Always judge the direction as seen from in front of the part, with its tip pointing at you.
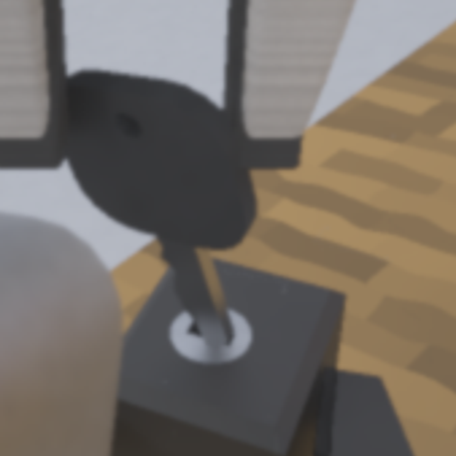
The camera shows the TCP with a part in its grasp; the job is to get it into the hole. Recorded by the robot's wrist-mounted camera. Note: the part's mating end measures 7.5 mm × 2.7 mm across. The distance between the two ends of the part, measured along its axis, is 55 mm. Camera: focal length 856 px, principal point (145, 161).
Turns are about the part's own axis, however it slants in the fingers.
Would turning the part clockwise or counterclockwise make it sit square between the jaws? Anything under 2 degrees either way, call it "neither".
clockwise
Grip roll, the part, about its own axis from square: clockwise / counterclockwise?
counterclockwise
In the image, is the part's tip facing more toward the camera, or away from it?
away
